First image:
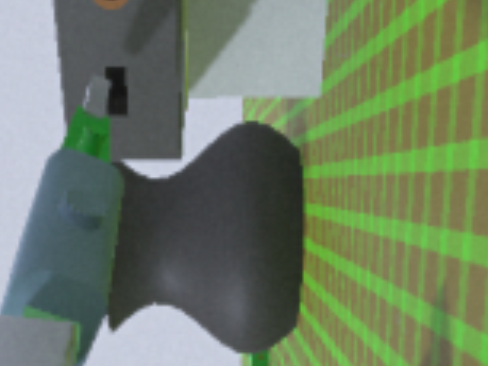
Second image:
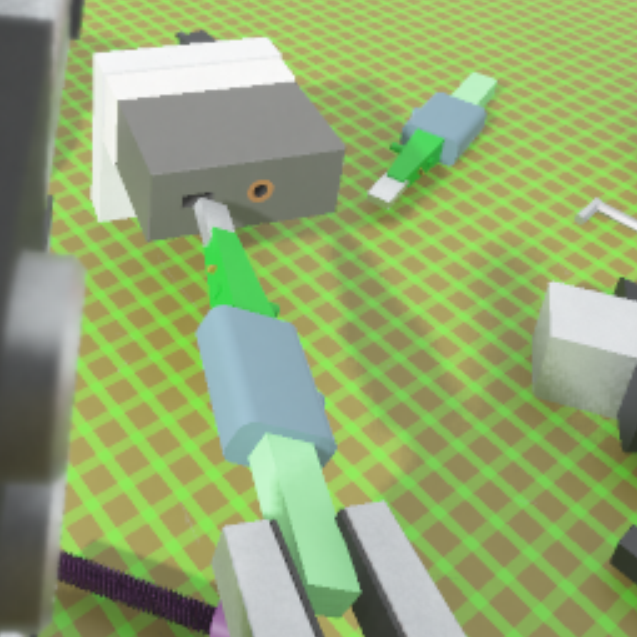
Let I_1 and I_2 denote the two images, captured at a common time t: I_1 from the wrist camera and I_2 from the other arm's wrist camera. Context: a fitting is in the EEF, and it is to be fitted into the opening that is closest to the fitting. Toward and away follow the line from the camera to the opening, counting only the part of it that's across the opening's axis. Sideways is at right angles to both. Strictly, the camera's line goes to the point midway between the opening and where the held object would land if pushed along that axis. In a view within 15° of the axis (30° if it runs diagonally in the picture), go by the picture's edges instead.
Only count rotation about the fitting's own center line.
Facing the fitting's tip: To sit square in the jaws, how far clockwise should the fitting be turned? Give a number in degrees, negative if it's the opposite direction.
16
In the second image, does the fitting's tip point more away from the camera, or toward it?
away
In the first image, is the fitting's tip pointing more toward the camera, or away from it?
away
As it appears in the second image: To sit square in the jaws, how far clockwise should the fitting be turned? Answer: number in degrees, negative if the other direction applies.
-16
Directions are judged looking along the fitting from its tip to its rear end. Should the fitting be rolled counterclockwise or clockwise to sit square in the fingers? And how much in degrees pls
clockwise, 16 degrees
